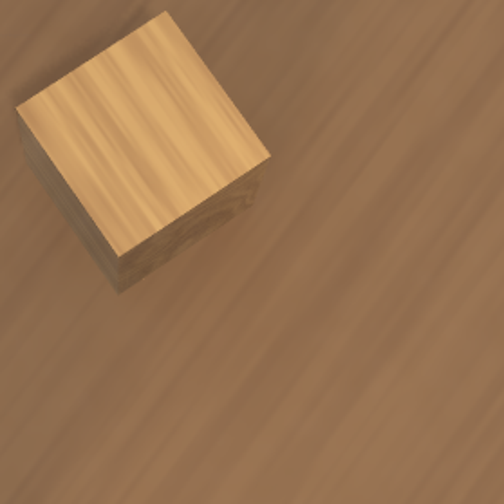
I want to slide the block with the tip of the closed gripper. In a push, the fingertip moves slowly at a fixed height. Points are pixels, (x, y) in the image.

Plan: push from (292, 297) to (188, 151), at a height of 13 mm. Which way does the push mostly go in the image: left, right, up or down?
up

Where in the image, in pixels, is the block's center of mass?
(140, 159)

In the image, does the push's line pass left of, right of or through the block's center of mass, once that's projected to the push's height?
Right of it

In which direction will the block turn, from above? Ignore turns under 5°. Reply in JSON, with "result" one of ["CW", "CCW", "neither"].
{"result": "CCW"}
